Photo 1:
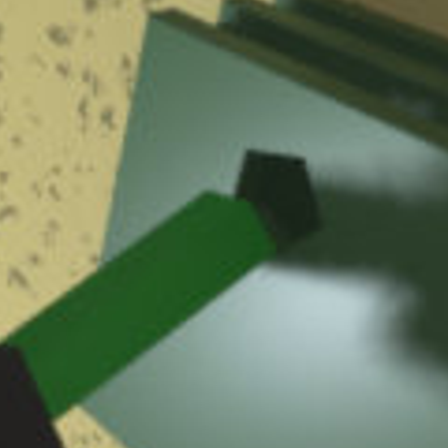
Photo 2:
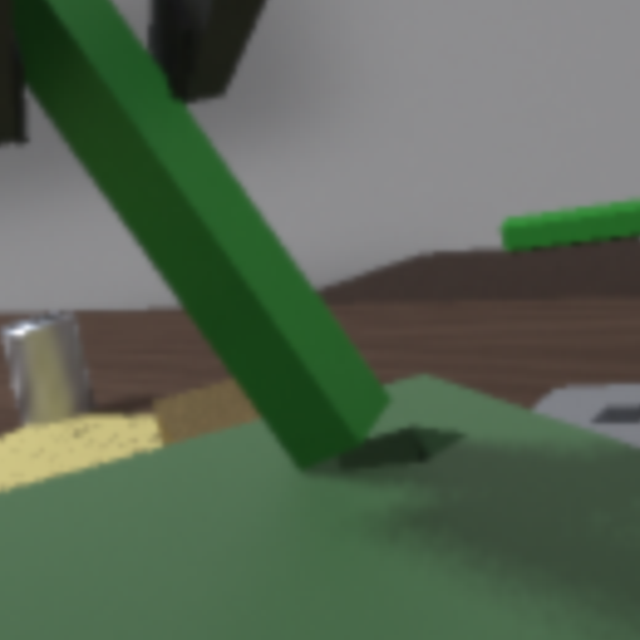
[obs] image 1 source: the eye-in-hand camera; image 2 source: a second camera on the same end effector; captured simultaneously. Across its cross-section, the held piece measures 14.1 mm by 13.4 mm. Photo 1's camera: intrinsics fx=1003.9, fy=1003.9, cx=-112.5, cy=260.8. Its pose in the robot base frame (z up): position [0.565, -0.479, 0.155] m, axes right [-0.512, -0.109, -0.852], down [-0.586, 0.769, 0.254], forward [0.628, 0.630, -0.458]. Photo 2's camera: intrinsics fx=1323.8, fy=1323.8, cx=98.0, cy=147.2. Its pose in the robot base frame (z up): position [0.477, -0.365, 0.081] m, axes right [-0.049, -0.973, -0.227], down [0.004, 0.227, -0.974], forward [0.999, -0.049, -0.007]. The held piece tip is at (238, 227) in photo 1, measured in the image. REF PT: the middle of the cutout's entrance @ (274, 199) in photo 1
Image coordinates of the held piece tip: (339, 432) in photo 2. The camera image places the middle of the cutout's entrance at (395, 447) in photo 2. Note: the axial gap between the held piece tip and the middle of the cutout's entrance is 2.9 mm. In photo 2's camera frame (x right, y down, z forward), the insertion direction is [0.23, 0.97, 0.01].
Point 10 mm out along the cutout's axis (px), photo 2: (376, 366)
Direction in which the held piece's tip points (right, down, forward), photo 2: [0.58, 0.81, 0.07]
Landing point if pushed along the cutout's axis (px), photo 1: (251, 223)
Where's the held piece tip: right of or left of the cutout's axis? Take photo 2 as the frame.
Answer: Left
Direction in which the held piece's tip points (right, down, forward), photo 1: [0.80, -0.55, 0.21]
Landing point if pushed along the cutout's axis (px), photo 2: (345, 455)
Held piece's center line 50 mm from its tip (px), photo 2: (100, 94)
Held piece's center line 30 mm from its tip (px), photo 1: (86, 341)
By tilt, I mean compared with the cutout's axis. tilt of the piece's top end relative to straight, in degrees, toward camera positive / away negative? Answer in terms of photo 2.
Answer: +7.4°
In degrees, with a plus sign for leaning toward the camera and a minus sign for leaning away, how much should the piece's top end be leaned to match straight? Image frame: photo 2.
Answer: -7.4°
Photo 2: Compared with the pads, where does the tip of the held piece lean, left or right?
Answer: Right
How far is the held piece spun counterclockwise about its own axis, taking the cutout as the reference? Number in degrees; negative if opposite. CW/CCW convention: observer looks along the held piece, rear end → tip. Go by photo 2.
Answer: -1.0
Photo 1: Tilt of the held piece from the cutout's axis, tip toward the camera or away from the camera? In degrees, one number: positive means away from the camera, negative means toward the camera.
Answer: -15.7
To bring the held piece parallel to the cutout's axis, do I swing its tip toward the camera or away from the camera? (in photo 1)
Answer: Away
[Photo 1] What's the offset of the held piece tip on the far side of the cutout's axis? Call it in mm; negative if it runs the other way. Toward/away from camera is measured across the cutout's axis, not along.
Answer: 5.7
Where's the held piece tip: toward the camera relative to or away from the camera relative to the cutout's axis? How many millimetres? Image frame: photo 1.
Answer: Away, 5.7 mm
